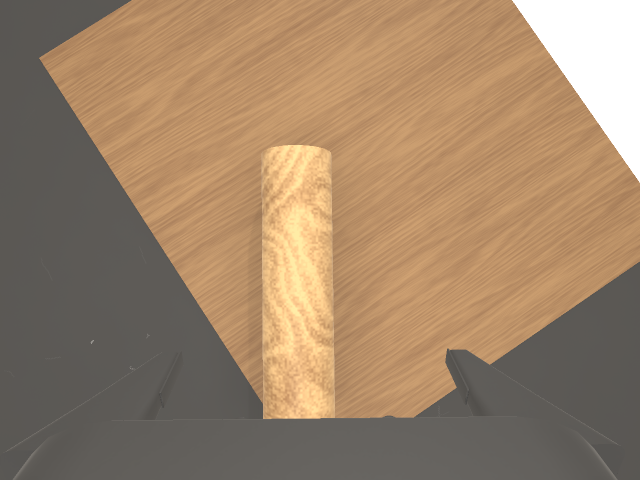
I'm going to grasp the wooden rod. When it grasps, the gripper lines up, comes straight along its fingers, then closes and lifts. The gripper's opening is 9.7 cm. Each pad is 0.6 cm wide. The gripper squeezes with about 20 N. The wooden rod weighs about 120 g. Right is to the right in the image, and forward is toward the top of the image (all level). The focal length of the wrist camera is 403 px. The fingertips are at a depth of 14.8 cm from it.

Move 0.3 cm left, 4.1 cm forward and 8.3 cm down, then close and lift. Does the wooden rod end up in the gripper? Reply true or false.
true

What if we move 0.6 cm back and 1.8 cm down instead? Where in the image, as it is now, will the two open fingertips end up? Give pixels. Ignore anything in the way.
(196, 362) and (431, 360)

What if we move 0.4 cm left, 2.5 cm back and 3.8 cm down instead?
(200, 393) and (411, 391)

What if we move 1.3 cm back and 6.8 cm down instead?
(224, 351) and (404, 350)

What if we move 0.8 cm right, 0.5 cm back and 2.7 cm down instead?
(221, 354) and (444, 352)
